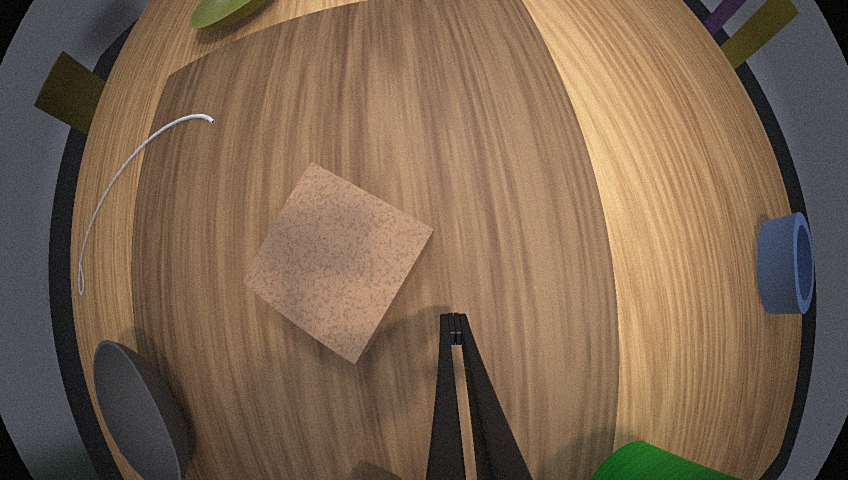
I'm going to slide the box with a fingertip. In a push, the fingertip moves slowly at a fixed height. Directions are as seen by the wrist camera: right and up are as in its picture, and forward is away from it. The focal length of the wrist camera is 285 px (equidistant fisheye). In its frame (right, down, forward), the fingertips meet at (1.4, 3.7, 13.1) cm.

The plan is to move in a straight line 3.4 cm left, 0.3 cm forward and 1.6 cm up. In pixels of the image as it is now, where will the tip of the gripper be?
(381, 283)

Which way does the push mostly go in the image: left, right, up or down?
left

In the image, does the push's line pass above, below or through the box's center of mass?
Through it

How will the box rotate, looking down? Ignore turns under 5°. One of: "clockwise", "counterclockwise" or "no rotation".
no rotation
